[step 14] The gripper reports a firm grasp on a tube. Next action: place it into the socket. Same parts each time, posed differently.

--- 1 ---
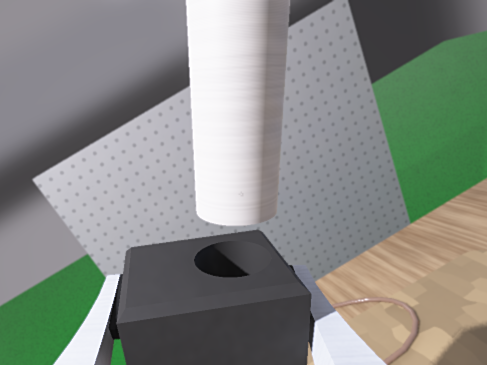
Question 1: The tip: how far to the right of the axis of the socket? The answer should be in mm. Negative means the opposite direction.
1.7
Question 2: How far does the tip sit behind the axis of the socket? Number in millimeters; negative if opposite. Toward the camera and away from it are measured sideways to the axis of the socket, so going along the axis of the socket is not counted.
0.4
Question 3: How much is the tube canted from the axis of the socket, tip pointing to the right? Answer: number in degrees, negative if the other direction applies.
-2.7
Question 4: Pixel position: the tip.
x=236, y=209
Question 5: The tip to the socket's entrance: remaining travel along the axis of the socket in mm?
13.6 mm

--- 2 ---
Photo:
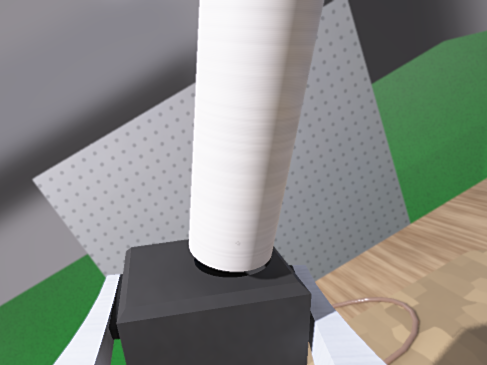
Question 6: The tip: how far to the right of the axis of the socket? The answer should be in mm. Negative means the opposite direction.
-0.3
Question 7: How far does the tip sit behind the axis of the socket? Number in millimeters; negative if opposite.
-6.7
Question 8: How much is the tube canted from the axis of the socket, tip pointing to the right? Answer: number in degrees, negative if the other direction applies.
-8.5
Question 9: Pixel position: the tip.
x=230, y=246
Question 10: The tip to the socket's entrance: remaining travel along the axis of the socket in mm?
6.8 mm

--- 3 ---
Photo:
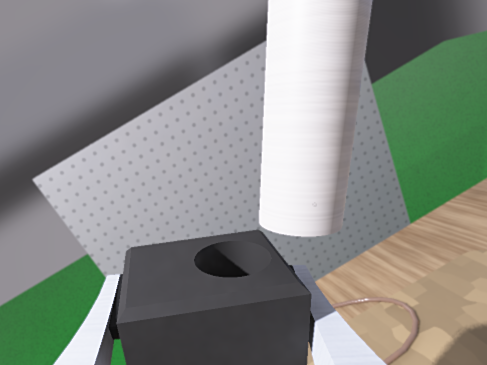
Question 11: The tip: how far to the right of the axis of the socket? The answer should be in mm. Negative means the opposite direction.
17.5
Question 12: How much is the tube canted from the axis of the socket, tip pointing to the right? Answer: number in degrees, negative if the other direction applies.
-3.0
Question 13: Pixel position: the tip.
x=299, y=222
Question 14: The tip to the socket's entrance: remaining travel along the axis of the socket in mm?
8.8 mm

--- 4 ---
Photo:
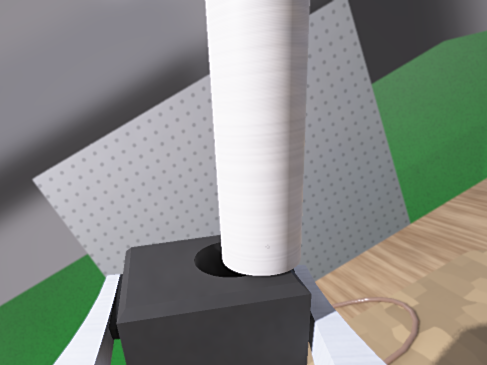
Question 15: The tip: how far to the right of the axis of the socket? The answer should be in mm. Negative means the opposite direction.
7.6
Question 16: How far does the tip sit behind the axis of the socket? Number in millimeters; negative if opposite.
-0.9
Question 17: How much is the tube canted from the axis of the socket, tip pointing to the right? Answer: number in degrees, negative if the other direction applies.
0.0
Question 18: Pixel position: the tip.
x=260, y=256
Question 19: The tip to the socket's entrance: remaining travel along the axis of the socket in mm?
0.5 mm

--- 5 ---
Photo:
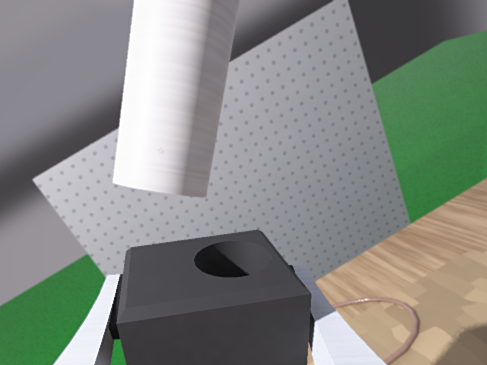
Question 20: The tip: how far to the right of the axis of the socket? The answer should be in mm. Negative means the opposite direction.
-15.7
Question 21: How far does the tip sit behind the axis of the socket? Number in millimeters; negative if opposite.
-9.9
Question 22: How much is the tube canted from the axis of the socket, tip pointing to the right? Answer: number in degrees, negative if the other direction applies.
-14.8
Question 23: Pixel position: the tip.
x=160, y=189
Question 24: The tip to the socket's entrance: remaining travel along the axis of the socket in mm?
23.8 mm

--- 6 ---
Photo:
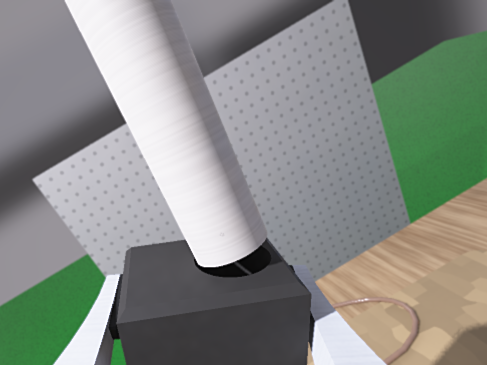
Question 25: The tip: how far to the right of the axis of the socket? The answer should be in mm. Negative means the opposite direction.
0.0
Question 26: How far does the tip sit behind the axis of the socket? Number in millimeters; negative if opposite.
-0.1
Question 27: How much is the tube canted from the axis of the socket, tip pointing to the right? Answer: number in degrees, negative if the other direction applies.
19.9
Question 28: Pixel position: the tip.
x=231, y=245
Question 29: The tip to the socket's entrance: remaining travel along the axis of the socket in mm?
3.6 mm

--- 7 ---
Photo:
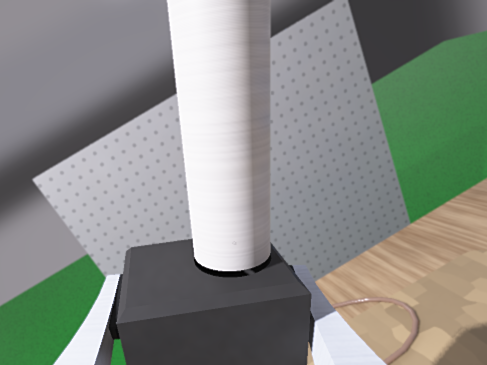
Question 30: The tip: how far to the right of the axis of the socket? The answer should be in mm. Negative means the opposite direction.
0.0
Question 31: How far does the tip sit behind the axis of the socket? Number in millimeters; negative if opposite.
0.0
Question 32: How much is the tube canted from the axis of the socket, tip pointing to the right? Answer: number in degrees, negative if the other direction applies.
0.0
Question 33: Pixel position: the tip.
x=231, y=251
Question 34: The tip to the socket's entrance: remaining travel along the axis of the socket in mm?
1.7 mm
